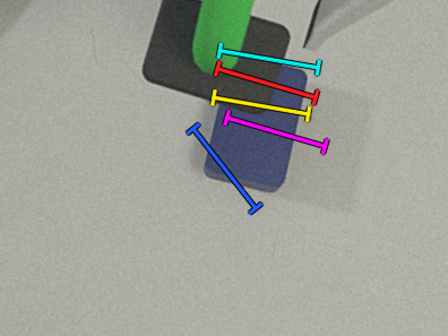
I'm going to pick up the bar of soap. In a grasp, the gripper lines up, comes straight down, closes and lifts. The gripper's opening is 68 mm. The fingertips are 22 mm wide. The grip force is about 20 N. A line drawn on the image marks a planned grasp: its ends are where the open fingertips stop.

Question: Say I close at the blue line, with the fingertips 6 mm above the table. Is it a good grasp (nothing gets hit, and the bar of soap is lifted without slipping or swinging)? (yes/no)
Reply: no
